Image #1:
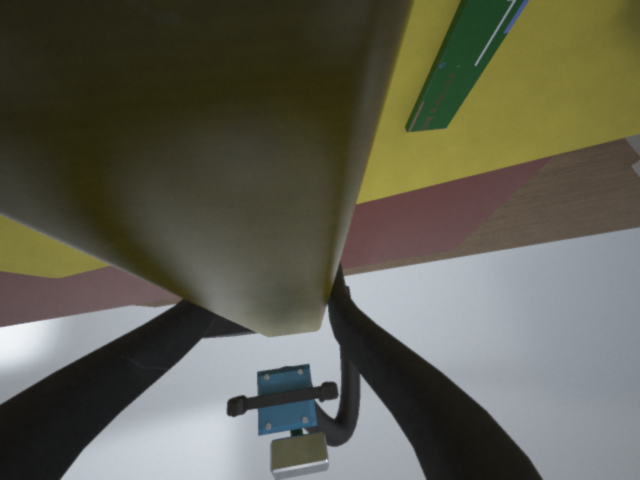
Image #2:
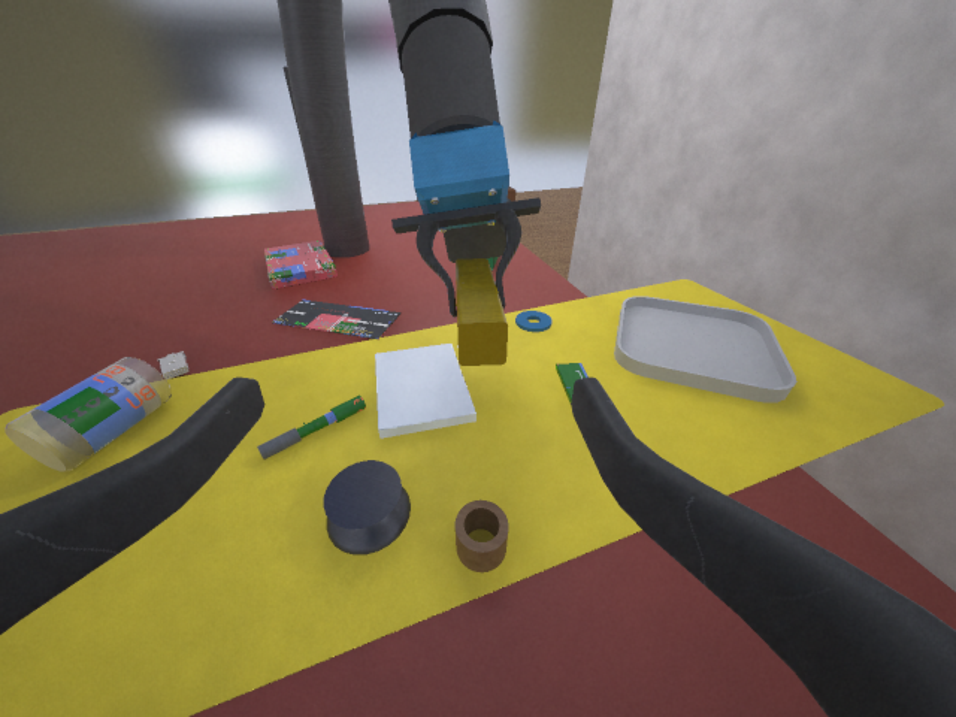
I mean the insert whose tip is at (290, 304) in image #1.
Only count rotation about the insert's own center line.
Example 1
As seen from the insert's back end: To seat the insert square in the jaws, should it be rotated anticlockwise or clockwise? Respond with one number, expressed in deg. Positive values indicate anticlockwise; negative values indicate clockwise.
-6.6
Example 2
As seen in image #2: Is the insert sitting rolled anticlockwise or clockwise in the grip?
Clockwise
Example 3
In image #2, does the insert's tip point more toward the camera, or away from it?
Toward
